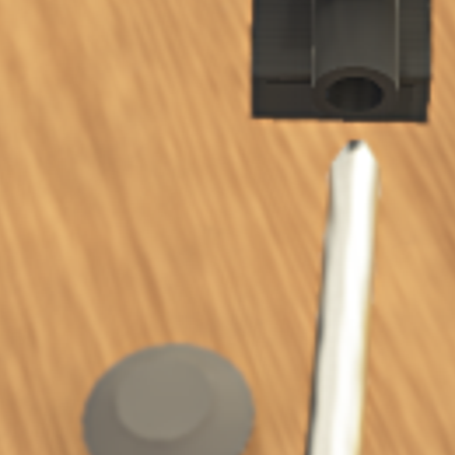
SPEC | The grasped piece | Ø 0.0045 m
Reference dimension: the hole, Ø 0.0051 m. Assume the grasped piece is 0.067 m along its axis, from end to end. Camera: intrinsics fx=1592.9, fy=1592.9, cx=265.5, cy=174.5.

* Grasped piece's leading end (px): [357, 145]
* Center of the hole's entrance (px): [354, 94]
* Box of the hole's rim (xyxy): [326, 76, 383, 112]
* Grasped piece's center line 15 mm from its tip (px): [345, 300]
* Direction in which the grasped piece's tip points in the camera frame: [0.09, -0.84, 0.54]
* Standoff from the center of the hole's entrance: 7.0 mm
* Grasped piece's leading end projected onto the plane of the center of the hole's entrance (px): [358, 82]
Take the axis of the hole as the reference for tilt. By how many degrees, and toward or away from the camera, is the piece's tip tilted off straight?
3 degrees, toward the camera.
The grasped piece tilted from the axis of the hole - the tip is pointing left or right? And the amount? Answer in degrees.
3° right
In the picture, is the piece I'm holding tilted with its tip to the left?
No
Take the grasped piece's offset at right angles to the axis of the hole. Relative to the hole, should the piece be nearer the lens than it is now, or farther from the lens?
Farther
